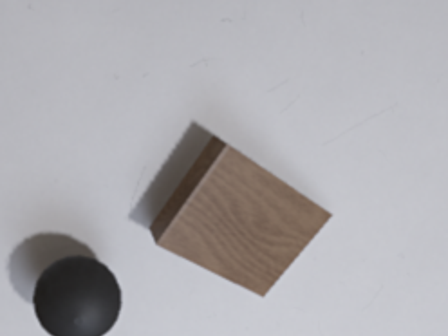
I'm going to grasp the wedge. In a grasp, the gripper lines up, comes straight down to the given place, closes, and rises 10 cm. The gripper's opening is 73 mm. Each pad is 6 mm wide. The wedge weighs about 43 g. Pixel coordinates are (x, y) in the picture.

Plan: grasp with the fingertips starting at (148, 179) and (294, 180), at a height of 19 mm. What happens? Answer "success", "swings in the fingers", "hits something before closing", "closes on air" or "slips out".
slips out
